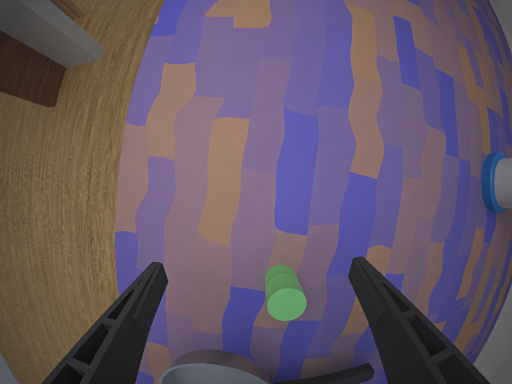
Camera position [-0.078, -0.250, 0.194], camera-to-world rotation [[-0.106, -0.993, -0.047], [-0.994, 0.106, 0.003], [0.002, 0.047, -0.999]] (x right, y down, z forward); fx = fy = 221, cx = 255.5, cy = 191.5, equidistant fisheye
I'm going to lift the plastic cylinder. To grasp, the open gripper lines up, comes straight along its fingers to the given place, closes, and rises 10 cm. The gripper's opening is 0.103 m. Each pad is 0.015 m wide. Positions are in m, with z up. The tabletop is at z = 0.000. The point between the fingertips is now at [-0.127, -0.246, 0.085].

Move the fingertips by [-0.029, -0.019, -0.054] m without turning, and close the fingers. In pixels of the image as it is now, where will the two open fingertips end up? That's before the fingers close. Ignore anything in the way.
[219, 277] and [344, 271]

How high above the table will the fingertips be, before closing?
0.031 m

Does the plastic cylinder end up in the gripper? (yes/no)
yes
